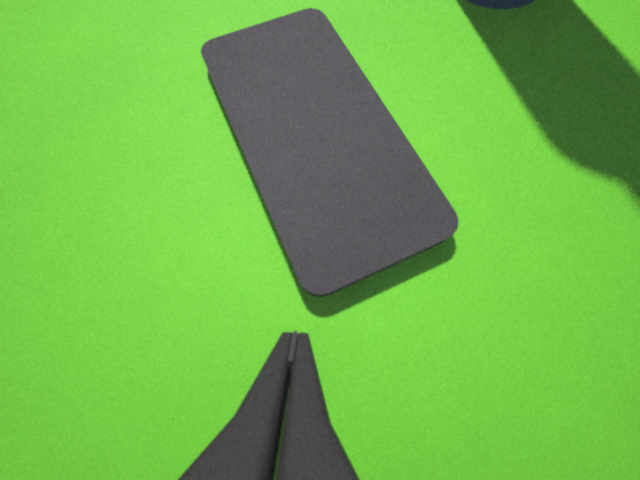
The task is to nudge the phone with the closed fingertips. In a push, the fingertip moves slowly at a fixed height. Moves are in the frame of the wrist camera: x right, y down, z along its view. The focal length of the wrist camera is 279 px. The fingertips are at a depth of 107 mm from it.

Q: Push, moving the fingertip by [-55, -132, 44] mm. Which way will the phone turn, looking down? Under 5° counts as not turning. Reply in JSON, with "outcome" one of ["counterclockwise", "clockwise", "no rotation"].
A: {"outcome": "no rotation"}

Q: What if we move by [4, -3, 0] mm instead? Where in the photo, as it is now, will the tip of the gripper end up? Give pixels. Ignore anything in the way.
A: [307, 337]

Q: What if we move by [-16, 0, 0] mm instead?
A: [253, 344]

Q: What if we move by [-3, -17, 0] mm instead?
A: [287, 300]

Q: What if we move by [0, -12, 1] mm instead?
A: [297, 313]
